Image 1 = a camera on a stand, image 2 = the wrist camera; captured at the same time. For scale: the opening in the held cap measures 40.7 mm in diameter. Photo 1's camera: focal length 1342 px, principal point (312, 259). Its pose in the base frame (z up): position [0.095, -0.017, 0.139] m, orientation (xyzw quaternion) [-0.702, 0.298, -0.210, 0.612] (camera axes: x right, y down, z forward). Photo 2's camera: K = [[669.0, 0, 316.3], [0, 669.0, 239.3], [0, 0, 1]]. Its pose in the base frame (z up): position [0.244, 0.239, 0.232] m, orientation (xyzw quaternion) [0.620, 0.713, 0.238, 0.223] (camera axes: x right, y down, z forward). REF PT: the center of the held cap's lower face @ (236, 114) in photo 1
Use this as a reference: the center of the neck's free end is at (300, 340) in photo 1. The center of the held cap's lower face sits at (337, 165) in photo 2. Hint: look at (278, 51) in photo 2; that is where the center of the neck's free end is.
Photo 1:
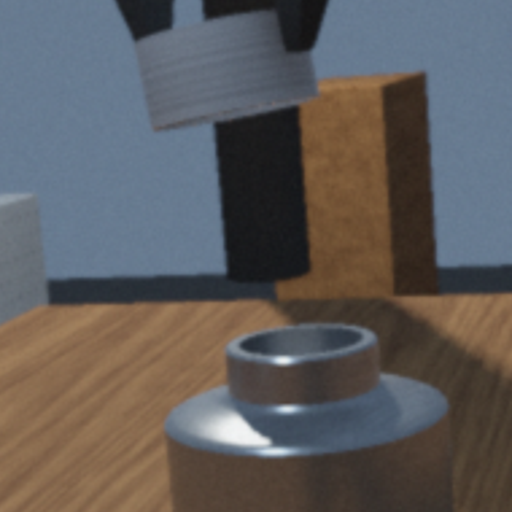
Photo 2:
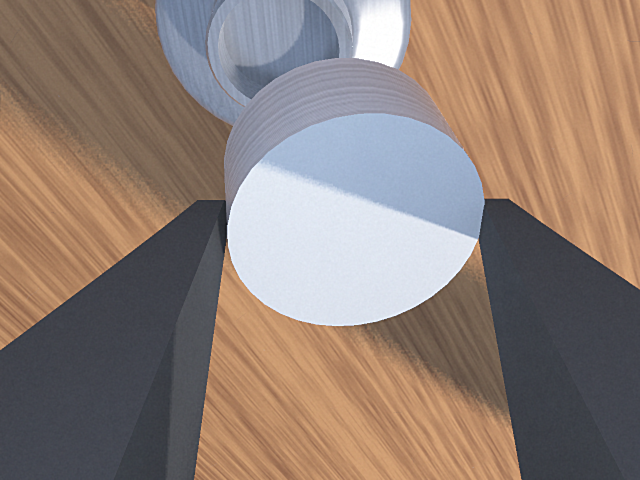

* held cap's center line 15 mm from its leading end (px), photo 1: (224, 56)
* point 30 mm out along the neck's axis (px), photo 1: (292, 224)
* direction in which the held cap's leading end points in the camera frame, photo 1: [0.20, 0.98, 0.07]
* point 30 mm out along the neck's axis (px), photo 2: (269, 103)
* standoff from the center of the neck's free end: 58 mm
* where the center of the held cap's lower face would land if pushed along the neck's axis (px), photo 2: (336, 48)
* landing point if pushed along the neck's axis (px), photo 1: (253, 336)
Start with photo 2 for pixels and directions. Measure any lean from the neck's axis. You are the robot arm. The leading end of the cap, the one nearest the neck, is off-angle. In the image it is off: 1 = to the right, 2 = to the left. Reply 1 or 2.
2
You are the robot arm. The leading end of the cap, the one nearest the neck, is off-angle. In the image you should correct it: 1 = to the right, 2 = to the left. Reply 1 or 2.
1
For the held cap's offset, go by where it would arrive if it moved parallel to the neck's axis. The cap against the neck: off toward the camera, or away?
toward the camera
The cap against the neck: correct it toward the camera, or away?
away
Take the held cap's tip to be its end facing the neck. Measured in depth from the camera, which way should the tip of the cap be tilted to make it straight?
Toward the camera
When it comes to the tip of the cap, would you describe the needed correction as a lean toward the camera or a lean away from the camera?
Toward
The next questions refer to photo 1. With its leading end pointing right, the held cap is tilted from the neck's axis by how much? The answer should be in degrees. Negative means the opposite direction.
7.3
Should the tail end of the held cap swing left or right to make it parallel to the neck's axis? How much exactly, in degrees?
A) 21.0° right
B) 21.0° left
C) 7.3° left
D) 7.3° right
D
